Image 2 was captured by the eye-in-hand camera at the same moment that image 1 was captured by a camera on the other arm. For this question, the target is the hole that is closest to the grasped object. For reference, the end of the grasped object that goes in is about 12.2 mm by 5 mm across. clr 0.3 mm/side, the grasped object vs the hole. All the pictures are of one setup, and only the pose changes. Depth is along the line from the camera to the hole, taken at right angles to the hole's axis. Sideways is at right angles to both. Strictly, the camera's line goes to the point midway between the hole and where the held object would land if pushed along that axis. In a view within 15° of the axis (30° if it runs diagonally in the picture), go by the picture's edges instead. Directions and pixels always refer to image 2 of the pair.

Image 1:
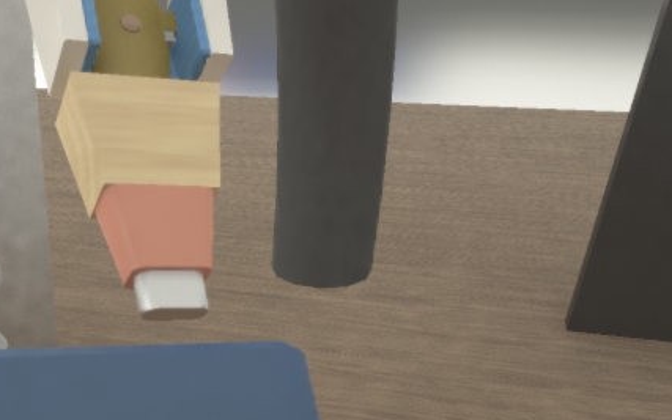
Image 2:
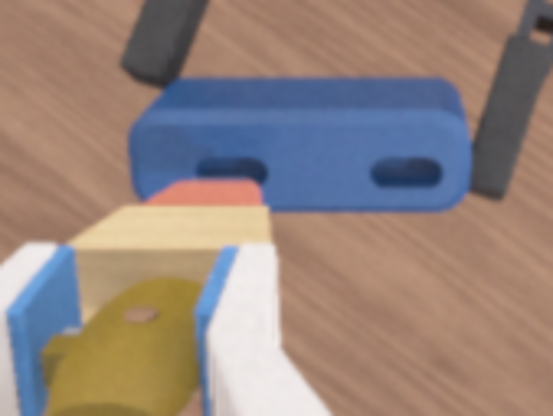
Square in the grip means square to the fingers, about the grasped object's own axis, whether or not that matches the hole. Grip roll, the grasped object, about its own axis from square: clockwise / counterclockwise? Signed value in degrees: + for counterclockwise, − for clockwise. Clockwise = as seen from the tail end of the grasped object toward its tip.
0
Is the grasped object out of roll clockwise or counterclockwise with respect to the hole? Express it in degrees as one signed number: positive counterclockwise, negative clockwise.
0
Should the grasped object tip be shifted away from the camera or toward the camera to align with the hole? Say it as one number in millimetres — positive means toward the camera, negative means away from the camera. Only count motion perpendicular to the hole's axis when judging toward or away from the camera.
0.0

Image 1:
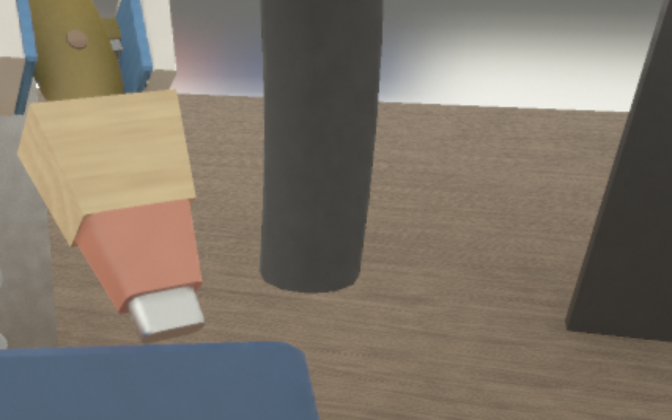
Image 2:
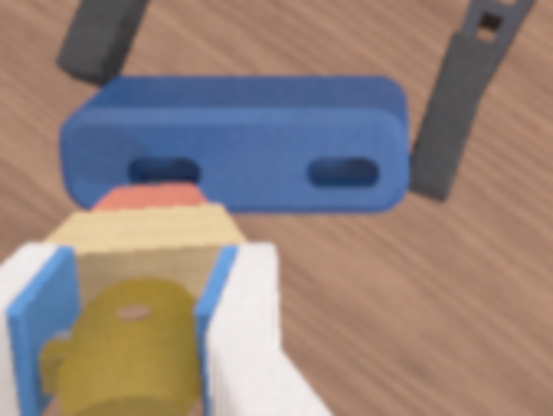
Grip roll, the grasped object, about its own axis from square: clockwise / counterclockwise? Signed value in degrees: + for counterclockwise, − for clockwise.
0
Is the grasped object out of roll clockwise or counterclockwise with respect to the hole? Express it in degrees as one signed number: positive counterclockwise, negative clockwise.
0
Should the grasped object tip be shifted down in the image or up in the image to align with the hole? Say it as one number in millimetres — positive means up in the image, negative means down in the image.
1.7
